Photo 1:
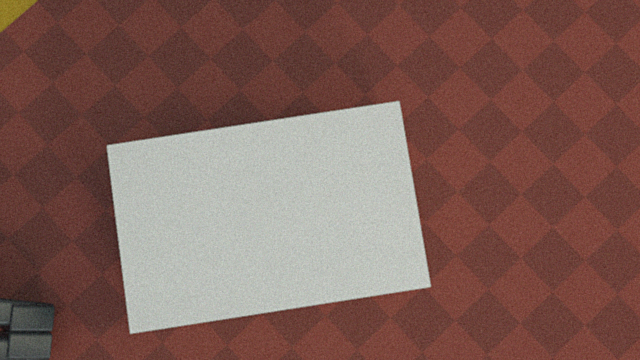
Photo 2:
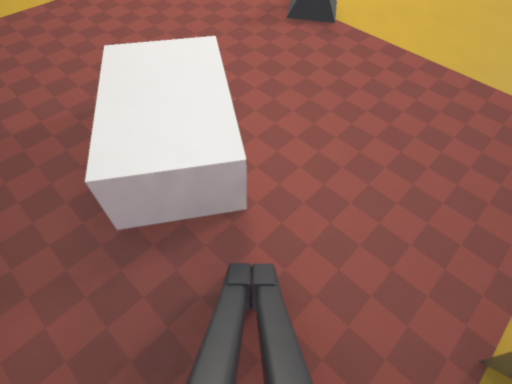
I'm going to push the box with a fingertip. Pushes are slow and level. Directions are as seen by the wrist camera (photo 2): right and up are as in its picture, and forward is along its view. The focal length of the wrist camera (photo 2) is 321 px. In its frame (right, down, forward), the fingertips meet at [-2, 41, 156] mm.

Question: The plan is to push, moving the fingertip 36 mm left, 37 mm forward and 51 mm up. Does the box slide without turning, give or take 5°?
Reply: Yes.

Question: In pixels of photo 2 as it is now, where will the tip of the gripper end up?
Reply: [193, 174]

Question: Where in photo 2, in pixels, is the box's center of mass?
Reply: [171, 122]
